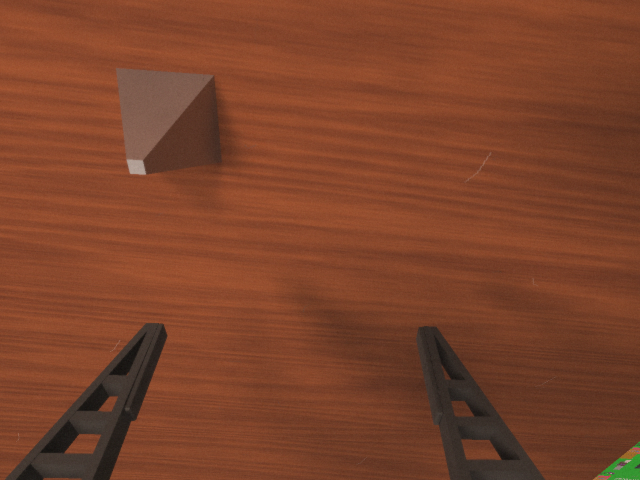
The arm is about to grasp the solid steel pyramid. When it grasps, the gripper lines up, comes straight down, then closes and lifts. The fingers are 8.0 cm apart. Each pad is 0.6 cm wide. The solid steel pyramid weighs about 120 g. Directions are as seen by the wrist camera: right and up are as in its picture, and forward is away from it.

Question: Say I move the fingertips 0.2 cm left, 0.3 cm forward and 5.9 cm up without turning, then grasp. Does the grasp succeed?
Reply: No.

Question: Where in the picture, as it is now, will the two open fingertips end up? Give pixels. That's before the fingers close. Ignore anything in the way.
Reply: (161, 145) and (407, 147)

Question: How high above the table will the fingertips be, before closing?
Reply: 2.2 cm
